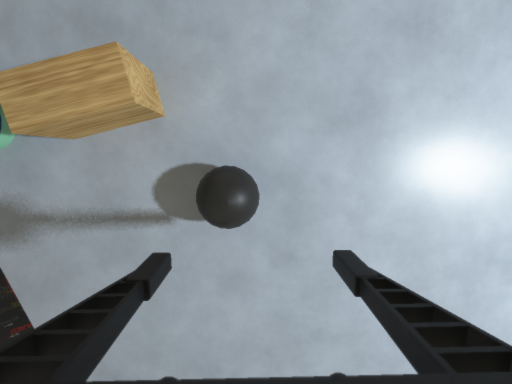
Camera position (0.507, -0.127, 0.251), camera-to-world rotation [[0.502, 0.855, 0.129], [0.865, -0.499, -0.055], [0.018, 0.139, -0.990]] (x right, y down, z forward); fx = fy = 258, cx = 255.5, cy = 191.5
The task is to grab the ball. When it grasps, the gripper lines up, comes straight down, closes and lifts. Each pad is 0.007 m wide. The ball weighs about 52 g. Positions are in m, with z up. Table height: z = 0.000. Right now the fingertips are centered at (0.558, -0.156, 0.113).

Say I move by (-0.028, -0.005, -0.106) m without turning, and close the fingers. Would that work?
Yes.

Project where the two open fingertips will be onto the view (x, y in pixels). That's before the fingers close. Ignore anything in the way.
(185, 194) and (279, 193)

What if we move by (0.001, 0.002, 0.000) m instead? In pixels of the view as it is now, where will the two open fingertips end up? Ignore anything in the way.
(175, 260) and (335, 258)

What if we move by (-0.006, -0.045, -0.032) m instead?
(126, 266) and (257, 264)
